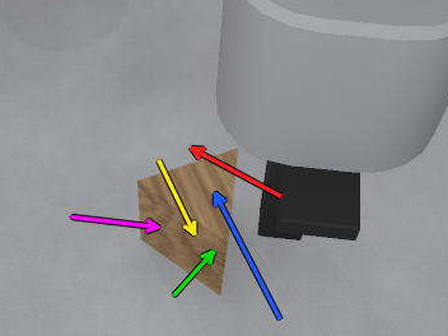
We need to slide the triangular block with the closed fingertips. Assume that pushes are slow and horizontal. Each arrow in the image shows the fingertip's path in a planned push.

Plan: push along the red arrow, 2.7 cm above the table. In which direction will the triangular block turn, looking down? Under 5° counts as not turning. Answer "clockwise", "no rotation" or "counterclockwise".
counterclockwise
